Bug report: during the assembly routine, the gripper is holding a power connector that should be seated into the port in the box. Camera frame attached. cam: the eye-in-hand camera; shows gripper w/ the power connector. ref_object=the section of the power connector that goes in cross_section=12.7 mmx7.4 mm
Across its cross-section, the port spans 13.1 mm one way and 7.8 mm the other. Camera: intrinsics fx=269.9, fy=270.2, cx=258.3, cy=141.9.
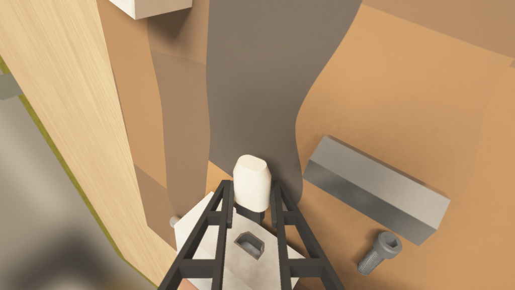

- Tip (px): (251, 213)
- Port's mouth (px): (251, 243)
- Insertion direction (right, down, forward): [-0.14, 0.73, 0.67]
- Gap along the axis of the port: 22 mm
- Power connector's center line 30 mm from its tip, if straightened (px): (261, 171)
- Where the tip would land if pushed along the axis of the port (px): (246, 236)

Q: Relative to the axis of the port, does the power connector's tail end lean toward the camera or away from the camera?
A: Away

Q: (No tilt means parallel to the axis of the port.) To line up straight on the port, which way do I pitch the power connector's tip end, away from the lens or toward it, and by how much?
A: Away from the lens, 4°

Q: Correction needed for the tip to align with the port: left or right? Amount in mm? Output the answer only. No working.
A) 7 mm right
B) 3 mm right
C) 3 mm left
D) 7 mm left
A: B

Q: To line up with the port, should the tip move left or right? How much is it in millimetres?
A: Right, 3 mm

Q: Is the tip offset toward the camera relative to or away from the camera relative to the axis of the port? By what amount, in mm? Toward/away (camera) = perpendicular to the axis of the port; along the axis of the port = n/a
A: Away, 3 mm

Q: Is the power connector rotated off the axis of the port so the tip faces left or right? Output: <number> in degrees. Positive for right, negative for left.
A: +8

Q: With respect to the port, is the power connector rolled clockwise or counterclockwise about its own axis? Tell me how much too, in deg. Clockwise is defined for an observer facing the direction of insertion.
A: Counterclockwise, 5°
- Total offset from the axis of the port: 4 mm
